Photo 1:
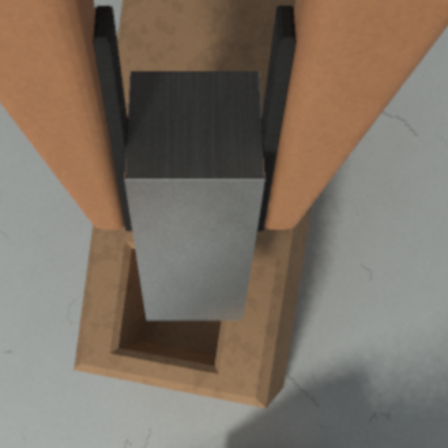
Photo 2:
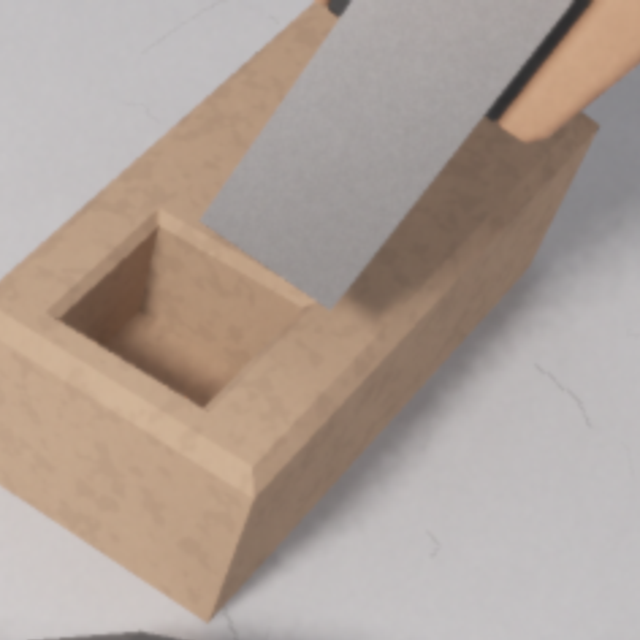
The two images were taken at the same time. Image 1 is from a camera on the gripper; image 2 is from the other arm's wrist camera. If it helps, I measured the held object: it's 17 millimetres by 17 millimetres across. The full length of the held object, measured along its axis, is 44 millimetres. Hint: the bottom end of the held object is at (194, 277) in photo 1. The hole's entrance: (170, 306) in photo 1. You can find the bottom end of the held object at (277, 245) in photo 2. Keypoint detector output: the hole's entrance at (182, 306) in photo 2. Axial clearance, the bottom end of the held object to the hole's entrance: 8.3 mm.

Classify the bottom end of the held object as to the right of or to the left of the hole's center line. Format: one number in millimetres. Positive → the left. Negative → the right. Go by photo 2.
-8.2
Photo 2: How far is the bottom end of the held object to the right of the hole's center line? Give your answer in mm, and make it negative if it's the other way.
+8.2
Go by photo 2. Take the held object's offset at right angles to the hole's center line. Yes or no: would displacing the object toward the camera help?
Yes
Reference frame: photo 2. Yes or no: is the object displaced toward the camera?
No
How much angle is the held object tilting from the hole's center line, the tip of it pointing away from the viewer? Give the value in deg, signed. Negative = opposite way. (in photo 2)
-24
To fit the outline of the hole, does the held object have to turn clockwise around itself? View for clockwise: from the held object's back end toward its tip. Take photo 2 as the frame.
yes
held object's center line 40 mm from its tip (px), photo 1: (194, 141)
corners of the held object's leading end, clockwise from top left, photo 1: (149, 236), (240, 236), (242, 320), (146, 320)
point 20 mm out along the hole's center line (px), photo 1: (136, 312)
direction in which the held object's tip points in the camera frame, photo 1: [0.00, 0.42, 0.91]
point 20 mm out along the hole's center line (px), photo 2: (218, 171)
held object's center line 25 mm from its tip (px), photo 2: (424, 45)
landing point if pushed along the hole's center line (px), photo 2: (260, 298)
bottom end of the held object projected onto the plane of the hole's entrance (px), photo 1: (205, 276)
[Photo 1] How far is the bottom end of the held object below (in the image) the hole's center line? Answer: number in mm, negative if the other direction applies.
-5.0
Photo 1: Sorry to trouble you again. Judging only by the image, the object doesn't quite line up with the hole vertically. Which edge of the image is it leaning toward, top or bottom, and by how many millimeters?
Top, 5.0 mm
